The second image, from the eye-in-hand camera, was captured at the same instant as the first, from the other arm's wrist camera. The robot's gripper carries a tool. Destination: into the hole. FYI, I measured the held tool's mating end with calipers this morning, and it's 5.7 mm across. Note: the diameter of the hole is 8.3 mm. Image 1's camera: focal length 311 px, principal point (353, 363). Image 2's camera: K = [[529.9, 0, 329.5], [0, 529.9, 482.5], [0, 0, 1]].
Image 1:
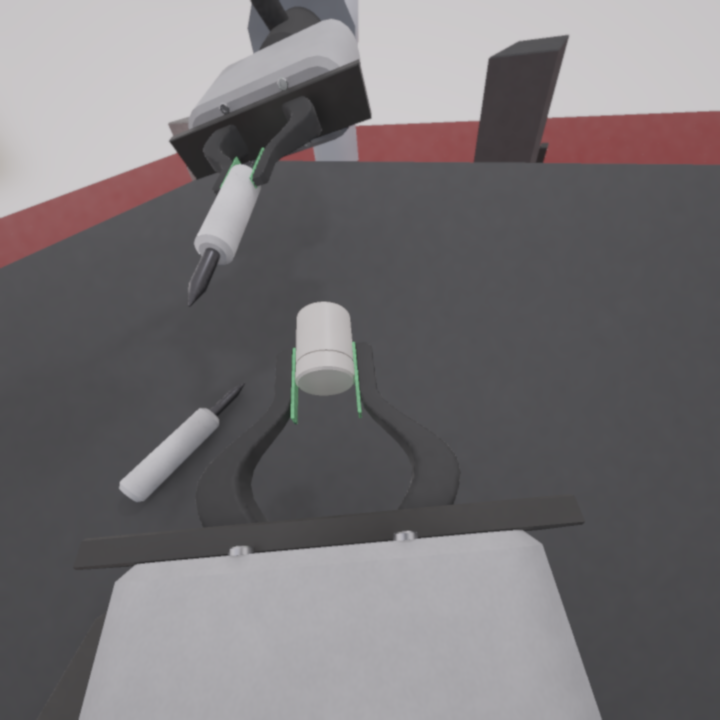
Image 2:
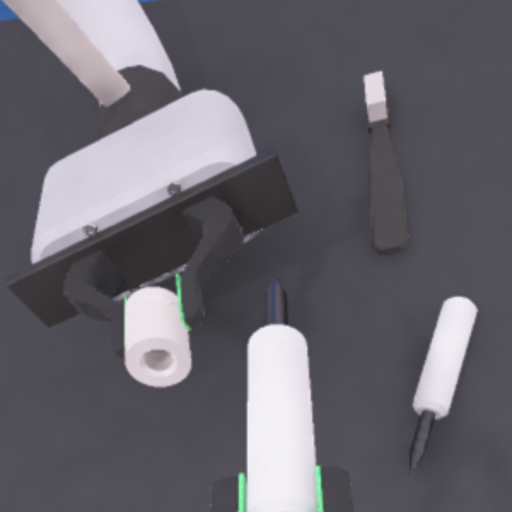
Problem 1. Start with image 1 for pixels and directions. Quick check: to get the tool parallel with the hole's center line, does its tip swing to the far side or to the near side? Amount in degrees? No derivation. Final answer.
near side, 3°
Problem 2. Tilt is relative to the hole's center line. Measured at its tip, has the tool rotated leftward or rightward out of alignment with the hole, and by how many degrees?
Leftward, 8°
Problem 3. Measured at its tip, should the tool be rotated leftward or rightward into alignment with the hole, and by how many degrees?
Rightward, 8°
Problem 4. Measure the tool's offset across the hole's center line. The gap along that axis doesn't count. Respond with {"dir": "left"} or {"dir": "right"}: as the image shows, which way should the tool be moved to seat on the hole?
{"dir": "right"}
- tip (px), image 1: (189, 306)
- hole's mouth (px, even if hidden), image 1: (323, 320)
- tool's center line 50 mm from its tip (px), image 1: (230, 213)
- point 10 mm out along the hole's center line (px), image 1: (322, 299)
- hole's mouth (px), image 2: (158, 363)
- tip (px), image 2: (275, 276)
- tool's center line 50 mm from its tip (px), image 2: (280, 419)
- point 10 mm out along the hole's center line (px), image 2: (160, 386)
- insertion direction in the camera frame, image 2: [-0.22, -0.79, 0.57]
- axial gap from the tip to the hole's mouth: 2 mm
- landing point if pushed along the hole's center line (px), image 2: (274, 272)
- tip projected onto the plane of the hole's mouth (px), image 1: (187, 311)
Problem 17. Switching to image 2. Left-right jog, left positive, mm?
36 mm
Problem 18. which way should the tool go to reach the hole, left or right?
left
